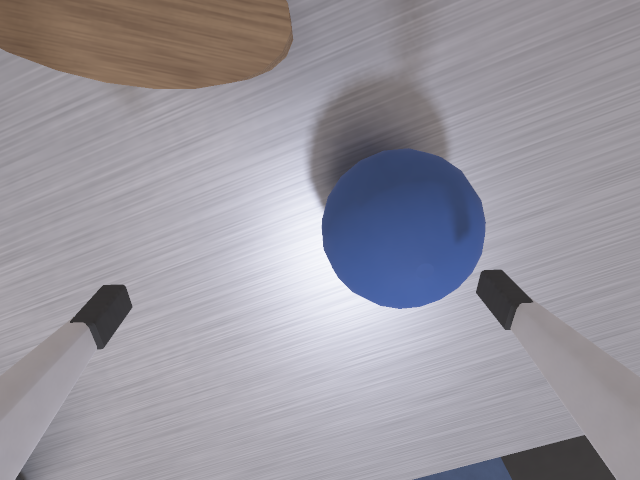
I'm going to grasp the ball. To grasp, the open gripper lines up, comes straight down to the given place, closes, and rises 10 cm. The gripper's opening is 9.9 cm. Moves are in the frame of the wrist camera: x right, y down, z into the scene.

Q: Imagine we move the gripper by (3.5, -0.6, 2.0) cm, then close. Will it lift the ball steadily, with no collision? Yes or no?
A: No

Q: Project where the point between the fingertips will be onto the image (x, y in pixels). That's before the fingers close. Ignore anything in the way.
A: (410, 262)

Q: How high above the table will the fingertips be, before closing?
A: 5.6 cm

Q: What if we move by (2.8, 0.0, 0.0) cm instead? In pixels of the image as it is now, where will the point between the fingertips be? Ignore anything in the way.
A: (406, 288)

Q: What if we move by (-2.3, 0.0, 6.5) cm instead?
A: (265, 268)

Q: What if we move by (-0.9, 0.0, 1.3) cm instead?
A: (281, 282)

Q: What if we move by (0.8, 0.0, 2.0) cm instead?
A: (332, 280)

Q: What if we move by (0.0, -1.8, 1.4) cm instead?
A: (309, 226)

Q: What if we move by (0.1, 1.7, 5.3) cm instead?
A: (314, 310)
